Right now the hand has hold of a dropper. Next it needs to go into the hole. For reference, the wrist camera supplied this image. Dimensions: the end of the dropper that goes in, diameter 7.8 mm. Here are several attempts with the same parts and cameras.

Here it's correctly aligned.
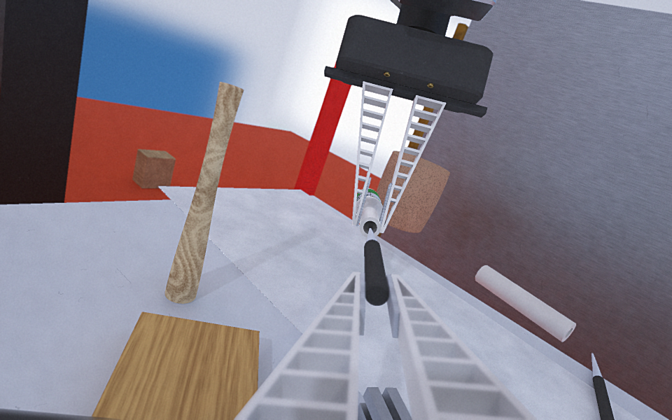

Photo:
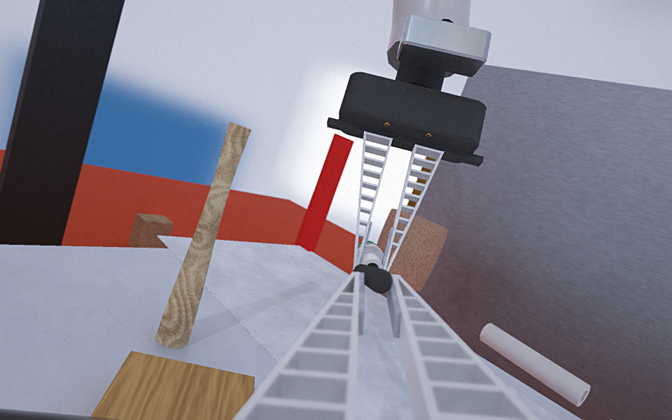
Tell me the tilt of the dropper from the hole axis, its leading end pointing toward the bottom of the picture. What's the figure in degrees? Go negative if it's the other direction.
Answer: 4.3

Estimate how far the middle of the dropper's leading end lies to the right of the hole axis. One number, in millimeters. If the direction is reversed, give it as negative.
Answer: -13

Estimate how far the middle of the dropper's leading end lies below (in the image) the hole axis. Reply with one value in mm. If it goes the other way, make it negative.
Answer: -1
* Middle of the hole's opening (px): (372, 269)
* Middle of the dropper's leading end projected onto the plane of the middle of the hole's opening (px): (353, 268)
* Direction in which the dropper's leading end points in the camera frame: [-0.03, 0.12, 0.99]
